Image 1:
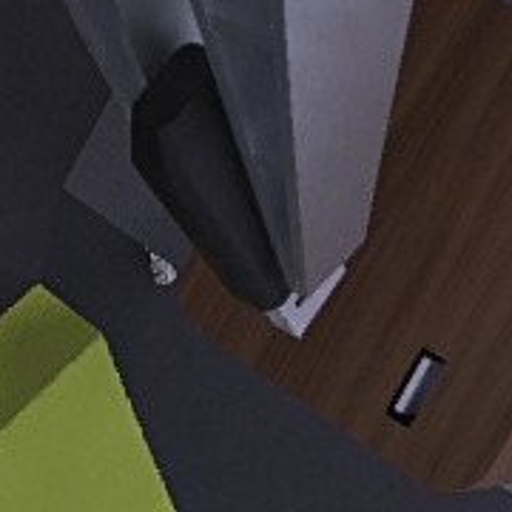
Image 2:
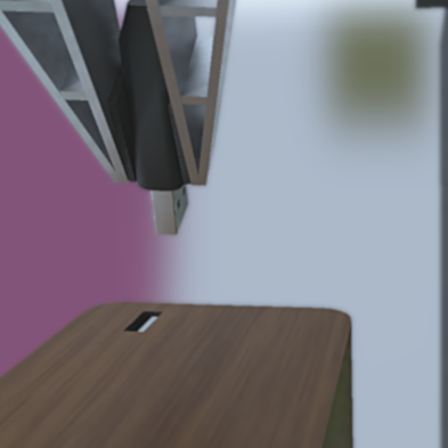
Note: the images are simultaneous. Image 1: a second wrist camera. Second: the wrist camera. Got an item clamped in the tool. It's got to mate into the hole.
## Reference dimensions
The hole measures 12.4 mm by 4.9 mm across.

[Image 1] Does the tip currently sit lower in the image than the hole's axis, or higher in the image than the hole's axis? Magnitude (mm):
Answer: Higher, 10.1 mm
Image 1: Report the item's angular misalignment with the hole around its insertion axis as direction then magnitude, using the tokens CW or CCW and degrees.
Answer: CCW 4.8
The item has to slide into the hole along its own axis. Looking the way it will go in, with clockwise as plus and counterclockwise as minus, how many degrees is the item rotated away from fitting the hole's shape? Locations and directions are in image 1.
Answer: -4.8°
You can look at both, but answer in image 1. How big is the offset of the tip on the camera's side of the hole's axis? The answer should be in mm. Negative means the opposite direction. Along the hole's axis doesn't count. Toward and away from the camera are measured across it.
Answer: -8.0
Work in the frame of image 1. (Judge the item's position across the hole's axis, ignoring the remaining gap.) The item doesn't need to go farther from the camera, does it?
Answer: No, it doesn't.
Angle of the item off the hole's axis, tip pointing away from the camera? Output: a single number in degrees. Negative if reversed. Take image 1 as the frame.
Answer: 2.5
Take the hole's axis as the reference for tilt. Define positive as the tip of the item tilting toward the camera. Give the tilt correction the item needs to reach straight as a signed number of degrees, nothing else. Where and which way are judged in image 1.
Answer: 2.5
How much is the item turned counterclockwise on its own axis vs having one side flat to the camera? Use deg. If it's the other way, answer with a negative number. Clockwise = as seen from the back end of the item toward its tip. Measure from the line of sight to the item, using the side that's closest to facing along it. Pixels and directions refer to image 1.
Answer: 25.4
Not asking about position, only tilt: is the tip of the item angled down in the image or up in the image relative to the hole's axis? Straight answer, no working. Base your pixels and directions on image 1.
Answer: Down
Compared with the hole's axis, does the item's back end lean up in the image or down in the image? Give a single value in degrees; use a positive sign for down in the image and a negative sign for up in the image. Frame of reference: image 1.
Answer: -21.1
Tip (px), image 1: (310, 297)
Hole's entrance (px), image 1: (415, 387)
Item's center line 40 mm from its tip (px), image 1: (204, 131)
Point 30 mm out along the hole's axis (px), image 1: (336, 378)
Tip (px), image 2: (173, 219)
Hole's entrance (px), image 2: (143, 321)
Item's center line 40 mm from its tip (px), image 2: (154, 42)
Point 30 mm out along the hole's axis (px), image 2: (135, 194)
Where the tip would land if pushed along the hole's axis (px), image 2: (179, 334)
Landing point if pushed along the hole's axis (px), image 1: (381, 316)
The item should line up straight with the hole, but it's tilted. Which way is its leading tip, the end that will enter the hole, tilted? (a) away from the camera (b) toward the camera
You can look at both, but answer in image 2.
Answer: a
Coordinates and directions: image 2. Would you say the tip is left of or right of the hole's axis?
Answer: Right
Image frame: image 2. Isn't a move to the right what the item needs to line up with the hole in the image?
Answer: No
